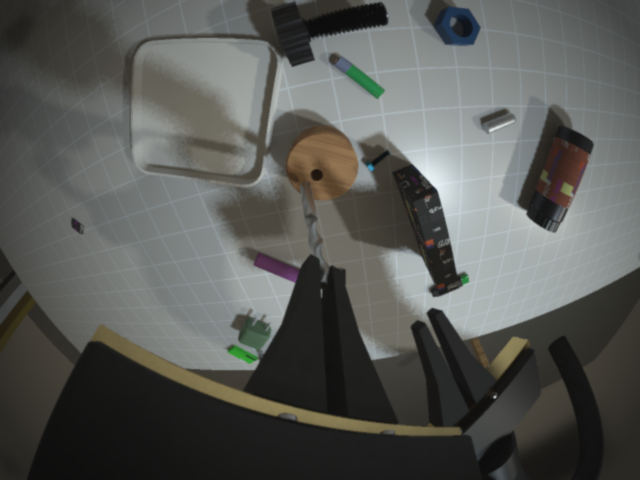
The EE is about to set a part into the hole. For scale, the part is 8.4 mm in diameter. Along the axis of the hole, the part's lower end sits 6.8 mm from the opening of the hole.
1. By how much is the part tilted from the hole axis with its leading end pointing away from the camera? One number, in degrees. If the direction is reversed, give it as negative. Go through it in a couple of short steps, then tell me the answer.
If it were straight, the part would be seen about 22° from end-on
It's seen about 28° from end-on
Its back end leans 28 - 22 = 6° farther from the camera, so its leading end points closer to the camera
So: -6
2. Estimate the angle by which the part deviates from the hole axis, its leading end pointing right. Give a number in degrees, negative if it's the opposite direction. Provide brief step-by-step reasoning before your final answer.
Leading end at (305, 185)
50 mm back along its center line: (312, 224)
If it were straight, that would be at (300, 217)
The difference has a component of 12.2 px right
At about 1.69 px/mm, that's 12.2 / 1.69 = 7.2 mm
Its back end leans asin(7.2 / 50) = 8° that way, so its leading end points left
So: -8
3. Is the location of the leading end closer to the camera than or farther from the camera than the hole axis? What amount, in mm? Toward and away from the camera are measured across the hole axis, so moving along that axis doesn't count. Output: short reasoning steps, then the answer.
Leading end at (305, 185), hole at (316, 175)
Gap along the axis ≈ 6.8 mm
Pushed straight in, it lands at (305, 182)
Its miss has a component of 8.5 px farther from the camera
Scale that way ≈ 1.21 px/mm
Offset = 8.5 / 1.21 = 7.0 mm
So: Farther, 7.0 mm
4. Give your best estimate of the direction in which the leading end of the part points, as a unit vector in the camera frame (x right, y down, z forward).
[-0.14, -0.61, 0.78]
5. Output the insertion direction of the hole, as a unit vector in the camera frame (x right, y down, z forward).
[0.00, -0.53, 0.85]
